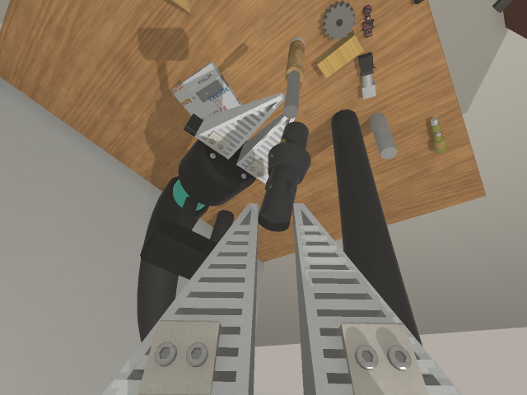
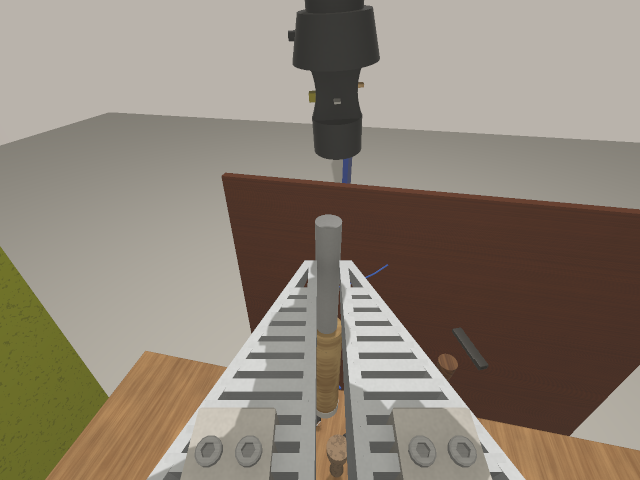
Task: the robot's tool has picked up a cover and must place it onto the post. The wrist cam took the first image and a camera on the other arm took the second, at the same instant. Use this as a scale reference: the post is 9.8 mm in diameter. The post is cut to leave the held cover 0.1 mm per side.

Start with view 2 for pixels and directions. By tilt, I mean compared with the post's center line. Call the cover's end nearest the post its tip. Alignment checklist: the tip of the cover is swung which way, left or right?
right
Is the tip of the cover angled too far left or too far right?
Too far right
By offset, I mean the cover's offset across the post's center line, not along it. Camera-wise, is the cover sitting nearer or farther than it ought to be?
farther
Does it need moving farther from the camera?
No.
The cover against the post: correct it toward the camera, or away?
toward the camera
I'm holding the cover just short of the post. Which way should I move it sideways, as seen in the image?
Left.
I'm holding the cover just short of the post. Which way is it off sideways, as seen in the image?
Right.
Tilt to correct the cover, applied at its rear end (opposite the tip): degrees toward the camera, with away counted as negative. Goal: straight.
-6°
